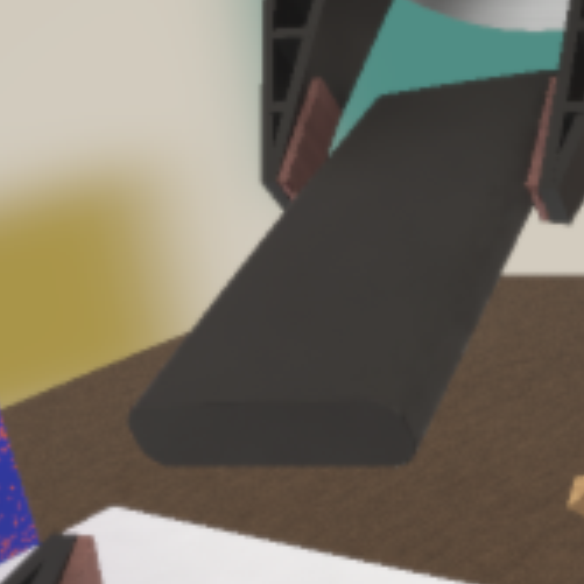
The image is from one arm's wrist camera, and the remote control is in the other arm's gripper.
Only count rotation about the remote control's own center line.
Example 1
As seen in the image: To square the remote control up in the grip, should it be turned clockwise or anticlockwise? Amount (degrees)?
7.8° clockwise
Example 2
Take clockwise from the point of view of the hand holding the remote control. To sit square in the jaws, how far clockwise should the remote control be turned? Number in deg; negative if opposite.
-7.8
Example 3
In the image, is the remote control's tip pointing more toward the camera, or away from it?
toward
